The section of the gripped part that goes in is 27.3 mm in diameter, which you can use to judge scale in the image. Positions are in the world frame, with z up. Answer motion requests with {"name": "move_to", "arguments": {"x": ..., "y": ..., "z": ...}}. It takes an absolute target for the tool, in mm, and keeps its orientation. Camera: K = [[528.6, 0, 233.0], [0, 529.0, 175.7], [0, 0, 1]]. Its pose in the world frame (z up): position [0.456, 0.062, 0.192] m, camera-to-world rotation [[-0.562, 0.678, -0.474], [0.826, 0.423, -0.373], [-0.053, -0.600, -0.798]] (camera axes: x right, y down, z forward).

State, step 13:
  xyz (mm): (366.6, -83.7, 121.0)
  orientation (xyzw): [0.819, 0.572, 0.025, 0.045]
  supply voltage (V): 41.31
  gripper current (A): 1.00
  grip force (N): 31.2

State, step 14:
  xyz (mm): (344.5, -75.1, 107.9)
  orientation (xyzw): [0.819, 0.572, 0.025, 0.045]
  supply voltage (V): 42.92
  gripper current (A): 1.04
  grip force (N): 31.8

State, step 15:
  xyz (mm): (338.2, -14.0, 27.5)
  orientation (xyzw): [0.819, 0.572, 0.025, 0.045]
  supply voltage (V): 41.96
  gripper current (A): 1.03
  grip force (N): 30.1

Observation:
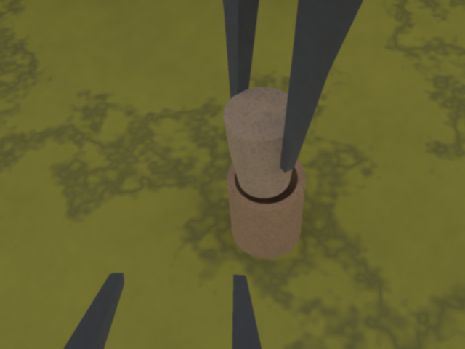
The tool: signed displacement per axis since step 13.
(-28.4, 69.7, -93.5)
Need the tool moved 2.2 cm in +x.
{"name": "move_to", "arguments": {"x": 360.2, "y": -14.0, "z": 27.5}}
